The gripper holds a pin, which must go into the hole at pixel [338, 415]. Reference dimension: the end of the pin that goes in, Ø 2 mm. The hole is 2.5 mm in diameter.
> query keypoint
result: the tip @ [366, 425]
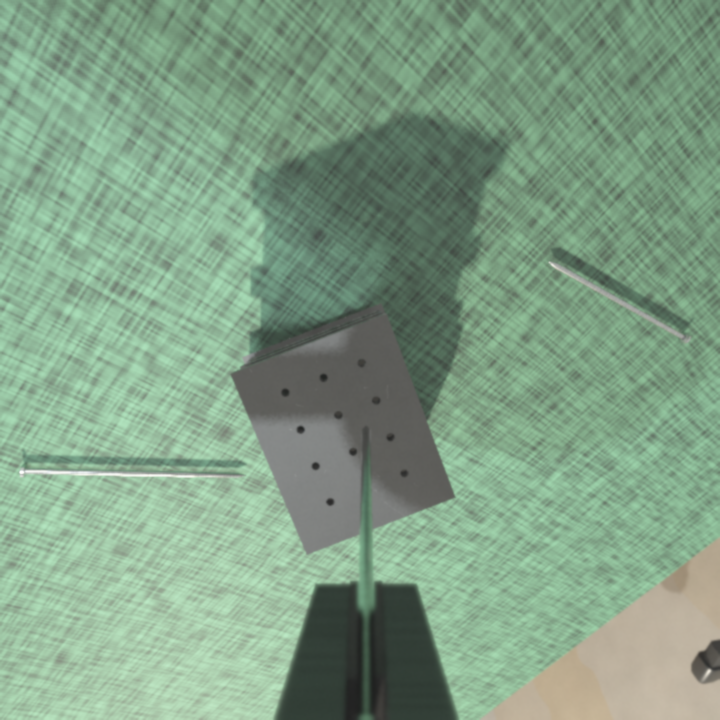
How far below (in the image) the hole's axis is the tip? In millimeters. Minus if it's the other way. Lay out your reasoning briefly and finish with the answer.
Tip at [366, 425], hole at [338, 415]
Gap along the axis ≈ 29.3 mm
Pushed straight in, it lands at [361, 400]
Its miss has a component of 14.5 px up in the image
Scale that way ≈ 3.4 px/mm
Offset = 14.5 / 3.4 = 4.3 mm
Answer: -4.3
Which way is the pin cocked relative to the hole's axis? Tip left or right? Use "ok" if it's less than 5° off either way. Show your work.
Tip at [366, 425]
50 mm back along its center line: [366, 564]
If it were straight, that would be at [383, 514]
The difference has a component of 17.2 px left
At about 7.01 px/mm, that's 17.2 / 7.01 = 2.5 mm
Its back end leans asin(2.5 / 50) = 3° that way, so its tip points right
Answer: ok
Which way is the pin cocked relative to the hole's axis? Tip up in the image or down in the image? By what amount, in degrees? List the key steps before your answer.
Tip at [366, 425]
50 mm back along its center line: [366, 564]
If it were straight, that would be at [383, 514]
The difference has a component of 52.1 px down in the image
At about 6.68 px/mm, that's 52.1 / 6.68 = 7.8 mm
Its back end leans asin(7.8 / 50) = 9° that way, so its tip points up in the image
Answer: Up, 9°
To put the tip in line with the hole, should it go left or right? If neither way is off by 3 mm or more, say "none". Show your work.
Tip at [366, 425], hole at [338, 415]
Gap along the axis ≈ 29.3 mm
Pushed straight in, it lands at [361, 400]
Its miss has a component of 22.6 px right
Scale that way ≈ 3.47 px/mm
Offset = 22.6 / 3.47 = 6.5 mm
Answer: Left
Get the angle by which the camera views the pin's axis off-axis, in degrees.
23°
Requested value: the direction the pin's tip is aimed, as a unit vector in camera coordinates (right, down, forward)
[0.01, -0.27, 0.96]
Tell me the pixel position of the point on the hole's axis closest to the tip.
[338, 443]
